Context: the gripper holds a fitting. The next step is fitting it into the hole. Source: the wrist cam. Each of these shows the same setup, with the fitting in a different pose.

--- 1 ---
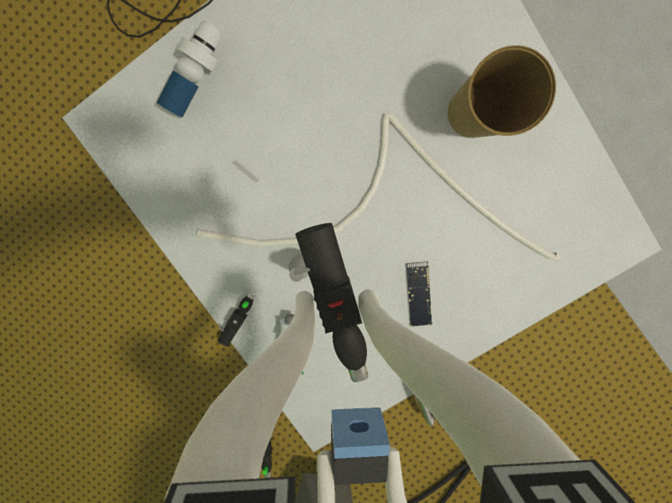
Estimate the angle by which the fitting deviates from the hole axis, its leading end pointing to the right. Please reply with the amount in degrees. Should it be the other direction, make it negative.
17

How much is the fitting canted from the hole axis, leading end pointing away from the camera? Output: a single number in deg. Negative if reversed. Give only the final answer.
-1
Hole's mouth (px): (359, 426)
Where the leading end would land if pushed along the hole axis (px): (357, 423)
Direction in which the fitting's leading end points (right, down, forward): [0.27, 0.91, 0.31]

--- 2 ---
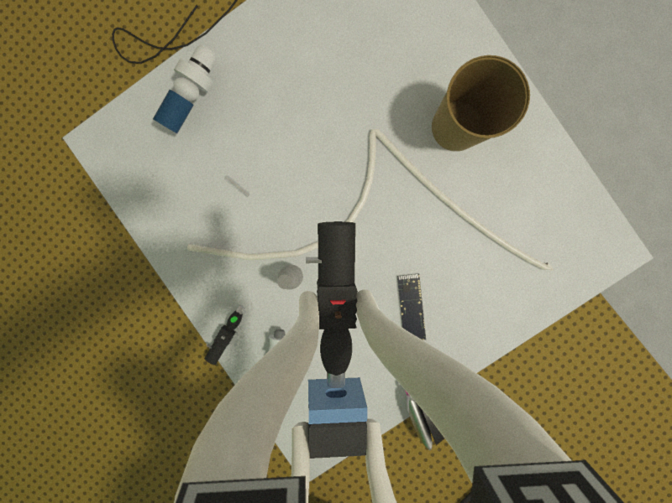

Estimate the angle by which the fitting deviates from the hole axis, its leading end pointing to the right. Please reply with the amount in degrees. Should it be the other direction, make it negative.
0

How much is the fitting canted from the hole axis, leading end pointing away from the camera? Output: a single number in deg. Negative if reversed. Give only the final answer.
0
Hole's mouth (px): (336, 392)
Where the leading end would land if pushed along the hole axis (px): (336, 392)
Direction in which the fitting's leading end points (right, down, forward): [0.00, 0.97, 0.24]

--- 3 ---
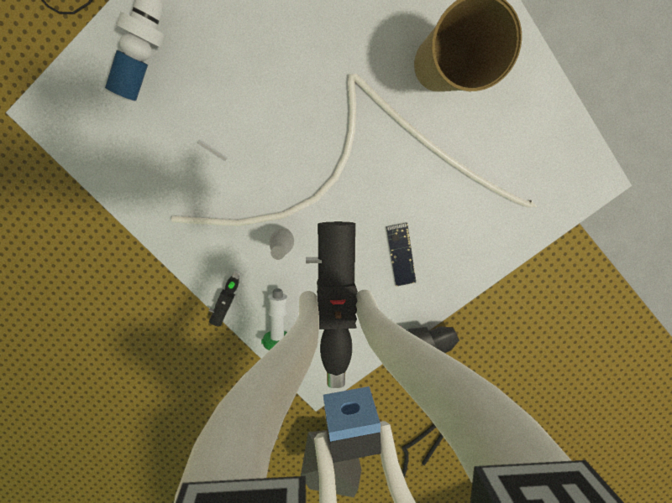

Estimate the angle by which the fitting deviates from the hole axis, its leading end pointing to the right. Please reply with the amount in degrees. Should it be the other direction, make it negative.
-5

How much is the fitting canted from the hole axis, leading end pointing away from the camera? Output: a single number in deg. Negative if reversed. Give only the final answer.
-15
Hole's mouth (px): (350, 408)
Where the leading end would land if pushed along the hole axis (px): (340, 424)
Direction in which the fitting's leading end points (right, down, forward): [0.00, 0.97, 0.24]

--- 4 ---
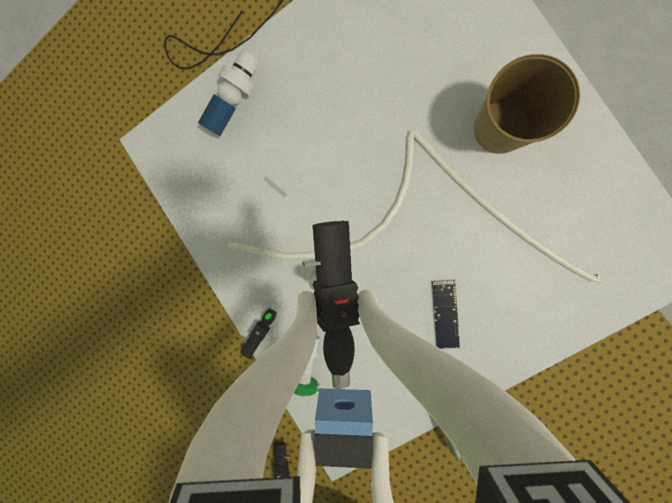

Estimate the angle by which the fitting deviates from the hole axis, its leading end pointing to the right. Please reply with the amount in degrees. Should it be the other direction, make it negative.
4

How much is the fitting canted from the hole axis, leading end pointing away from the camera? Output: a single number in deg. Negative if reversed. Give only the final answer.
-2
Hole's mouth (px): (344, 404)
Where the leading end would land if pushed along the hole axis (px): (341, 406)
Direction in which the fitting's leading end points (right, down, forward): [0.06, 0.97, 0.23]

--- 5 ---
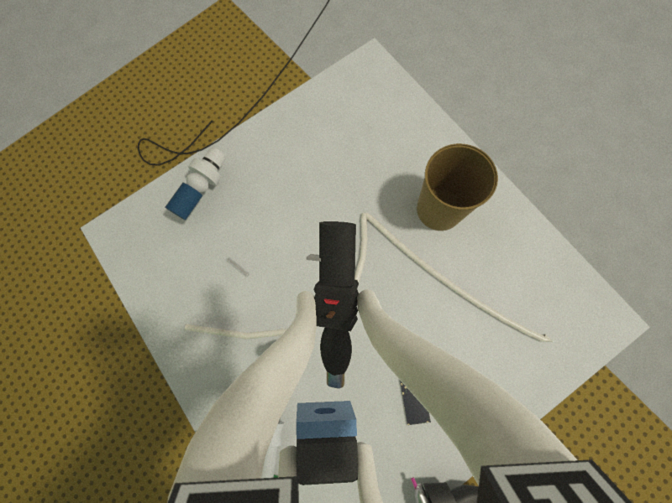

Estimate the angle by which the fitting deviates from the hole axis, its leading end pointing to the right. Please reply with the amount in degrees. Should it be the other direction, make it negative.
-1

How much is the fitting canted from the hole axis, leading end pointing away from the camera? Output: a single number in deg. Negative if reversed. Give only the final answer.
18
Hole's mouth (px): (325, 410)
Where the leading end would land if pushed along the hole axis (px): (336, 408)
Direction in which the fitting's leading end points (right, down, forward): [-0.01, 0.97, 0.25]

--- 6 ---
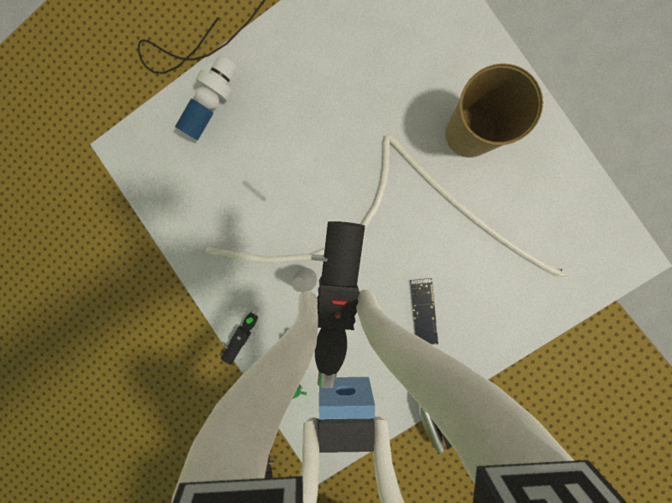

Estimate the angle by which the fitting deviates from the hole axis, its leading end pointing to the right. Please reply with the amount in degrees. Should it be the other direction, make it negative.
-6
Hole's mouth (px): (345, 390)
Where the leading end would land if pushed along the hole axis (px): (326, 400)
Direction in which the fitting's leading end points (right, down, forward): [-0.11, 0.97, 0.23]

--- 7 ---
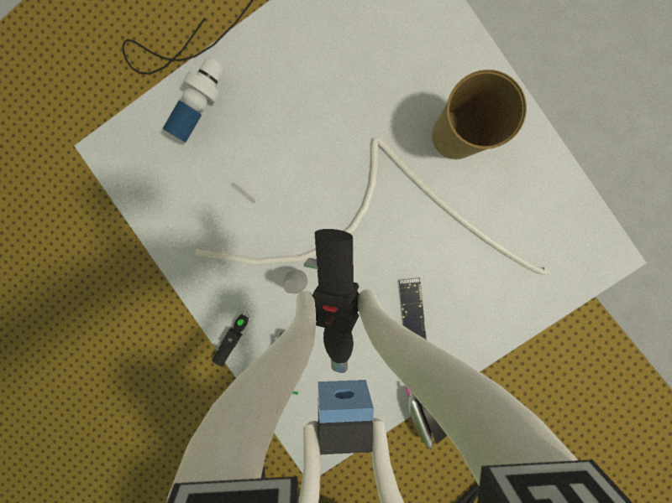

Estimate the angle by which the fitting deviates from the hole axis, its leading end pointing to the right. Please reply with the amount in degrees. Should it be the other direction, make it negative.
2

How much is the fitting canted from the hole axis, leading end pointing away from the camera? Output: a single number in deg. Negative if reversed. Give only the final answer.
17
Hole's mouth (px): (344, 394)
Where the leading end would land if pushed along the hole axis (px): (339, 394)
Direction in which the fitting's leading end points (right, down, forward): [0.04, 0.85, 0.52]
